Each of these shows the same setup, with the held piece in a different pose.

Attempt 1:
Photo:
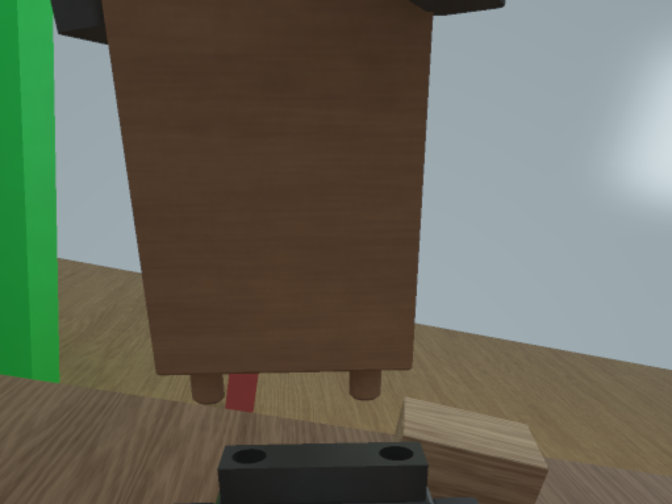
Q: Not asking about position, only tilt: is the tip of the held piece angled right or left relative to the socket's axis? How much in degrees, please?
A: 0°

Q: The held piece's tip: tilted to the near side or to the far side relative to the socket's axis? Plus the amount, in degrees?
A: 0°
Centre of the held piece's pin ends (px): [287, 398]
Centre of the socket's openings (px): [322, 454]
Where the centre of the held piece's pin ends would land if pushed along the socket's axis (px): [290, 457]
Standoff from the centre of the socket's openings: 11 mm

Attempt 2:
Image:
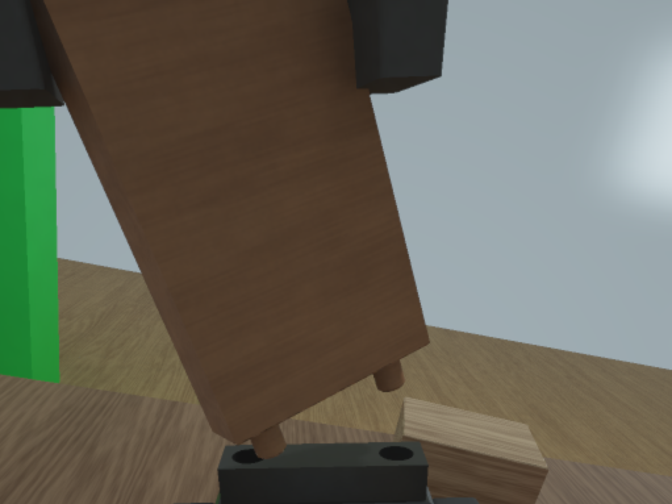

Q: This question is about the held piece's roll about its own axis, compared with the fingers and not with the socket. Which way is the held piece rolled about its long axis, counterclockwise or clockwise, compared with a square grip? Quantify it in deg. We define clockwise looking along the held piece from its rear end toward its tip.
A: Counterclockwise, 17°

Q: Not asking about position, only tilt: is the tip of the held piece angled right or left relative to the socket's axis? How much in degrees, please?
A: Right, 17°

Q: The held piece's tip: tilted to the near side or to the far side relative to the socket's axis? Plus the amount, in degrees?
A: 0°
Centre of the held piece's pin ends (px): [335, 418]
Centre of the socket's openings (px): [322, 454]
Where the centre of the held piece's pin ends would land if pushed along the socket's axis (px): [335, 448]
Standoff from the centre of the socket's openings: 6 mm

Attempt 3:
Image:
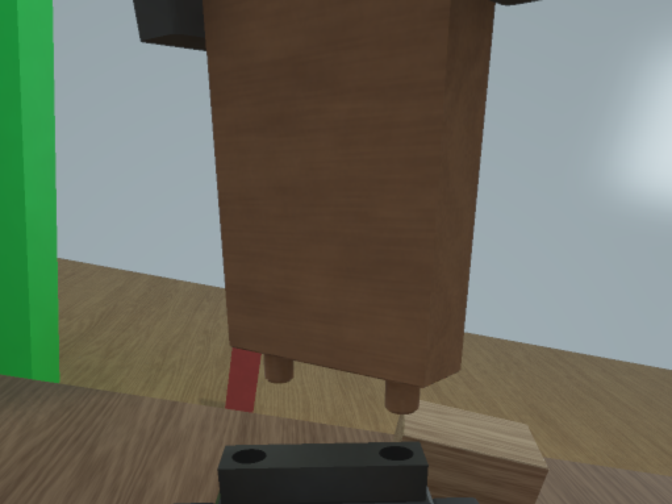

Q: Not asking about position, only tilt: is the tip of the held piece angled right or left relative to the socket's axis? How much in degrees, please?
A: Left, 1°

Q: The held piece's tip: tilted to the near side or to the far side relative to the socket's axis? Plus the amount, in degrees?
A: Near side, 1°
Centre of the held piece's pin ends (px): [336, 394]
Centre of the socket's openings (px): [322, 454]
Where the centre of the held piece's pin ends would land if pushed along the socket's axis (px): [336, 454]
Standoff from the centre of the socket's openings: 12 mm

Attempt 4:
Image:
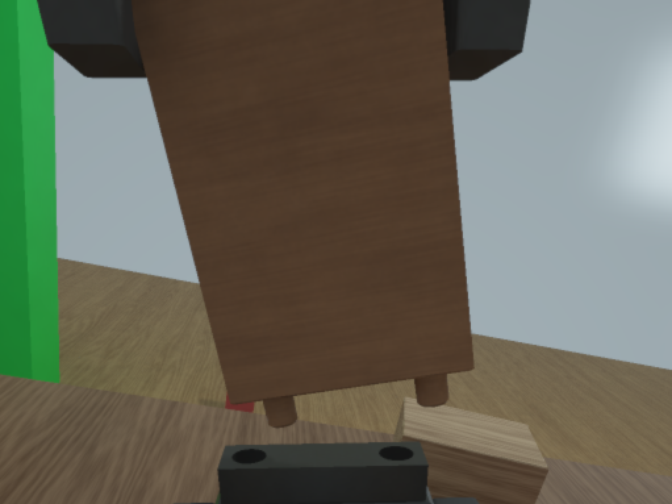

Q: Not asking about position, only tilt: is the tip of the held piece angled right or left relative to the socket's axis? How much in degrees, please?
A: Right, 10°

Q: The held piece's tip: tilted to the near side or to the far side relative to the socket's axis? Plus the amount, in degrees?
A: Near side, 4°
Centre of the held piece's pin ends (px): [356, 413]
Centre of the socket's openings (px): [322, 454]
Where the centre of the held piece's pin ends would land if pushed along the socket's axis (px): [356, 454]
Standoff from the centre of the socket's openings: 8 mm

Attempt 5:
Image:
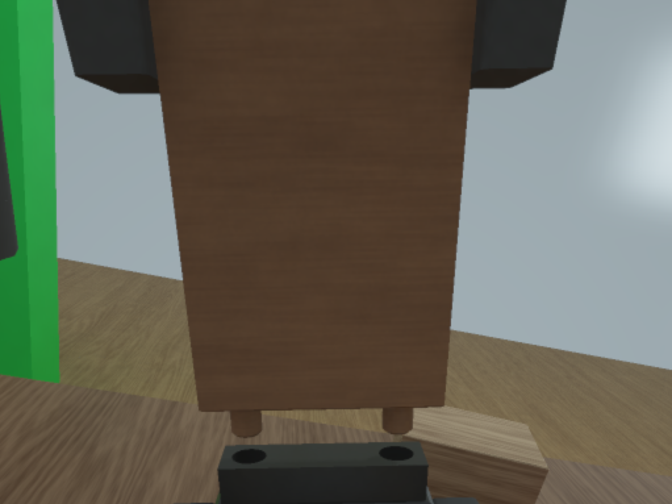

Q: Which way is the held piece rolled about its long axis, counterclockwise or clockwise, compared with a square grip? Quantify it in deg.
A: 0°

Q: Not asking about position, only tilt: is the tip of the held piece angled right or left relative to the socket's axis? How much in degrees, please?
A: 0°

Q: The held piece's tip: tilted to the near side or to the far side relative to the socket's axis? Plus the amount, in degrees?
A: 0°
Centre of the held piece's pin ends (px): [322, 431]
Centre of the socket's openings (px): [322, 454]
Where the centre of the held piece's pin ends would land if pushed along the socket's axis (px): [322, 454]
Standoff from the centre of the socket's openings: 5 mm
